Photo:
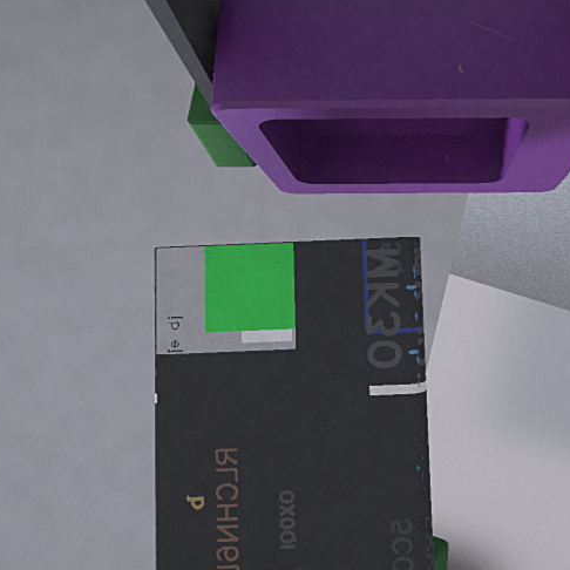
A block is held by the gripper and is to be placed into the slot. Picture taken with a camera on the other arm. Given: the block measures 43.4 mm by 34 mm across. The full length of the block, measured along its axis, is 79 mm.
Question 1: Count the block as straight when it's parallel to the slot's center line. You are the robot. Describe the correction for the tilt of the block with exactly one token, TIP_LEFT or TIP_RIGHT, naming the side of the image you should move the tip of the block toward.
TIP_RIGHT
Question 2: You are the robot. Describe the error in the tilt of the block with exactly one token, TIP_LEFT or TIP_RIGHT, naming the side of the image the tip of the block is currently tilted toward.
TIP_LEFT
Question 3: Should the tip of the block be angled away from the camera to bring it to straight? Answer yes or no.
yes
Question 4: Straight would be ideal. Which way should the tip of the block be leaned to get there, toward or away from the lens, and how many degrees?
Away from the lens, 8°
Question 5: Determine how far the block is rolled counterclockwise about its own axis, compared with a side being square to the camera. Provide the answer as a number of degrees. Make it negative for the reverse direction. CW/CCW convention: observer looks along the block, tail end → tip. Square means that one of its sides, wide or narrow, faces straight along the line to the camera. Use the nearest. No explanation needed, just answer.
11
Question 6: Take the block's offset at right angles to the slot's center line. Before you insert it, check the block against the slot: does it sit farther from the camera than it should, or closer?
Farther
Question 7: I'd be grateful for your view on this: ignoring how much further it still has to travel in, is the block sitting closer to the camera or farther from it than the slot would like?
farther
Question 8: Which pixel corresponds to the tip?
(305, 245)
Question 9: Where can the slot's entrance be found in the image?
(397, 156)
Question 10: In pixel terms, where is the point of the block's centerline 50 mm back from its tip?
(312, 518)
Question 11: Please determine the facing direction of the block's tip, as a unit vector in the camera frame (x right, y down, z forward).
[-0.04, -1.00, 0.08]
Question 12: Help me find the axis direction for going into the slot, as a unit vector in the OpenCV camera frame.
[0.00, -0.97, 0.23]
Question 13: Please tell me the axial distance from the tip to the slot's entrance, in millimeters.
17.7 mm
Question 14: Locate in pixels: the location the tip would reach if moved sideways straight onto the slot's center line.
(396, 244)
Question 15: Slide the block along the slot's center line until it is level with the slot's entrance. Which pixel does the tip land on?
(309, 157)
